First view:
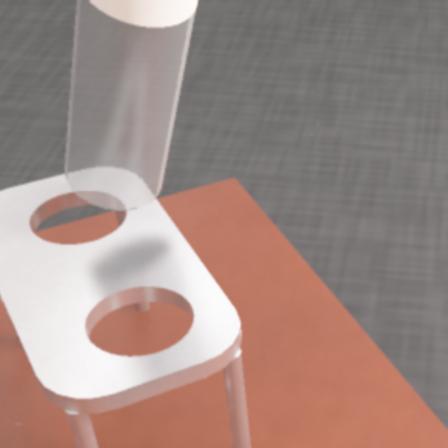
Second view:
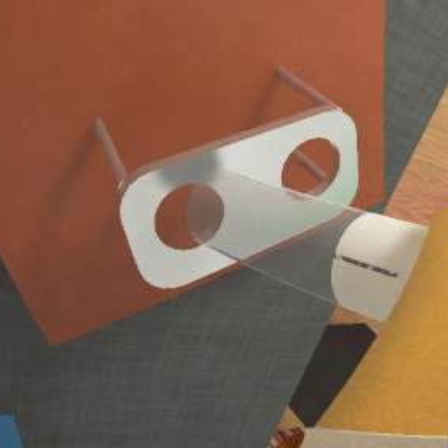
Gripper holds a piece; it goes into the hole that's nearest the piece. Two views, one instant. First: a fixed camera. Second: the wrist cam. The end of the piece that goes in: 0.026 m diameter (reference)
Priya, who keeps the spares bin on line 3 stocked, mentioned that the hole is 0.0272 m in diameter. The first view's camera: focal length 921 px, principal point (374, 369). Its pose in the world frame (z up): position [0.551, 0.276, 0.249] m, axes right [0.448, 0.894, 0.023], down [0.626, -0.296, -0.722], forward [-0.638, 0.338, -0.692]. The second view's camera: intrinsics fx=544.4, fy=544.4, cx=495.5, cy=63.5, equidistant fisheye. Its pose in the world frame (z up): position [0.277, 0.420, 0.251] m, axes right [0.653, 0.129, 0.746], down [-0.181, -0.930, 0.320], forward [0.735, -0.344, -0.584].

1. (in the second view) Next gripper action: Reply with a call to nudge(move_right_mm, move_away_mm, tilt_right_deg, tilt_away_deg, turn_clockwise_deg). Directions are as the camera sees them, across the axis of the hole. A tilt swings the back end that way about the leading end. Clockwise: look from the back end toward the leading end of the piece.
nudge(-9.5, 8.1, -20, 4, 0)
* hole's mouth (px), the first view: (78, 216)
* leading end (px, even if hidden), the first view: (113, 177)
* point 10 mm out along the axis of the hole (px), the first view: (71, 186)
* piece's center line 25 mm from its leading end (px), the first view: (123, 108)
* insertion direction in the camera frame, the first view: [-0.02, 0.72, 0.69]
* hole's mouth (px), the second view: (189, 217)
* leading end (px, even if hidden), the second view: (215, 207)
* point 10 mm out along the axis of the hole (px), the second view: (200, 233)
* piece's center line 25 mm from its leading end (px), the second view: (267, 227)
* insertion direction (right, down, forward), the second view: [-0.75, -0.32, 0.58]
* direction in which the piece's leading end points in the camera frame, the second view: [-0.92, -0.08, 0.39]
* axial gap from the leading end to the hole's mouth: 13 mm
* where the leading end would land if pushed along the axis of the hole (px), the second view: (200, 186)
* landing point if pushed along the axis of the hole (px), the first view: (121, 218)
